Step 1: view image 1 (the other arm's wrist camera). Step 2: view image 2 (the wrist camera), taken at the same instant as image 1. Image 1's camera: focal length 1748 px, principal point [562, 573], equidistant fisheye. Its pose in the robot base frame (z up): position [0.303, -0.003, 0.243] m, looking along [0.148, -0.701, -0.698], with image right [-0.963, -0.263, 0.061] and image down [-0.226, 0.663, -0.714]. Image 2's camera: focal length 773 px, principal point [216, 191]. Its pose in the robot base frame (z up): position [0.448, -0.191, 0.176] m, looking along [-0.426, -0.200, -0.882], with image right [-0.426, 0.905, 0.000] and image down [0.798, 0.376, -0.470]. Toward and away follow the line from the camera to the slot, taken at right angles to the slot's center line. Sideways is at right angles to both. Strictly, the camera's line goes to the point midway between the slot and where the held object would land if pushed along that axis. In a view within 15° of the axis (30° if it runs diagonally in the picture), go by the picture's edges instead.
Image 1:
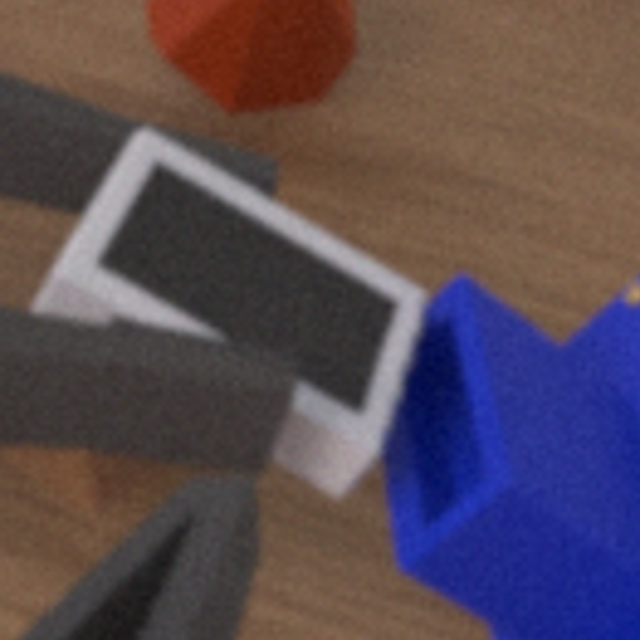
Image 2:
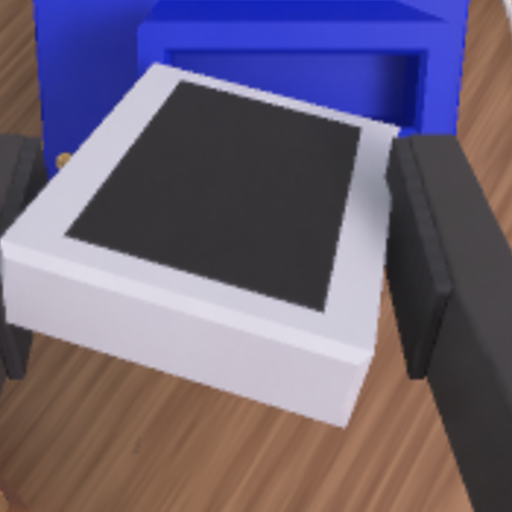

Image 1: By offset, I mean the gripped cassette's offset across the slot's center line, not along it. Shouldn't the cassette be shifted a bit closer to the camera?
Yes
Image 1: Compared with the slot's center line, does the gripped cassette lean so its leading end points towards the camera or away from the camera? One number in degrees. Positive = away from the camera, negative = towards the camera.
-18.0
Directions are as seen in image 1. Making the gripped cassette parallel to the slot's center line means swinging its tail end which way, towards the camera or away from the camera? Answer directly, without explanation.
Towards
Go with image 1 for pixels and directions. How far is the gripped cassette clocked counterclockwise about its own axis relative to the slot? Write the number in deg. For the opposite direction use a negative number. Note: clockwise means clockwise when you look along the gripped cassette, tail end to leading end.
-11.2
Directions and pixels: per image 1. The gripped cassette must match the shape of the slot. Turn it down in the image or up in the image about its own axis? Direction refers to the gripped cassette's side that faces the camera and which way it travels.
Up
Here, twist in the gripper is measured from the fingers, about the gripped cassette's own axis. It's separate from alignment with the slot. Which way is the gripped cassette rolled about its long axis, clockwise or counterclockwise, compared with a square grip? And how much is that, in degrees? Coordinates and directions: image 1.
Clockwise, 9.7°
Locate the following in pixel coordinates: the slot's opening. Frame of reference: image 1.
[433, 413]
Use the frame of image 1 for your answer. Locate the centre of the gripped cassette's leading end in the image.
[390, 394]
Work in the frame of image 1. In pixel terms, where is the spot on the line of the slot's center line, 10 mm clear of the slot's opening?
[388, 383]
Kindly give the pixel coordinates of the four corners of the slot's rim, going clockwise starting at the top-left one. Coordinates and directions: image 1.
[392, 357], [445, 309], [480, 477], [420, 529]
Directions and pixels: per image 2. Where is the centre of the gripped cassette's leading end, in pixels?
[268, 122]
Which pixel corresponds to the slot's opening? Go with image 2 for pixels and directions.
[294, 92]
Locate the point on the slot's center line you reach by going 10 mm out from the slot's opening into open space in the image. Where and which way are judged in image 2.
[300, 105]
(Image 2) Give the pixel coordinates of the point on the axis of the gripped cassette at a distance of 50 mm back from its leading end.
[188, 300]
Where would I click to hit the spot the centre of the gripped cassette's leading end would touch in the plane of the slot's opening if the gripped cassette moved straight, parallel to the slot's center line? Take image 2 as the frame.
[266, 115]
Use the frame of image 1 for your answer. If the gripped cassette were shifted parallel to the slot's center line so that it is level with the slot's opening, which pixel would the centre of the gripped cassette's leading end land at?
[413, 410]
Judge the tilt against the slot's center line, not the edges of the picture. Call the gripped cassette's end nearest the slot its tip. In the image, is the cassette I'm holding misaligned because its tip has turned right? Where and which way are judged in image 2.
Yes
